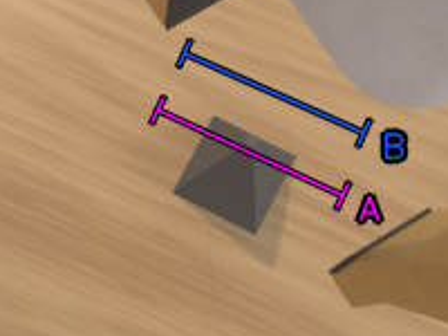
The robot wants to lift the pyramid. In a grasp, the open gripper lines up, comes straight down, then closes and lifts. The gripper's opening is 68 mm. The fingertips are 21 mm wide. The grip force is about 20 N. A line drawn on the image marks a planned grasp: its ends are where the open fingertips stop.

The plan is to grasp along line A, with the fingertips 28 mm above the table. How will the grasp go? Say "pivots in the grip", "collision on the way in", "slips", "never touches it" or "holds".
holds
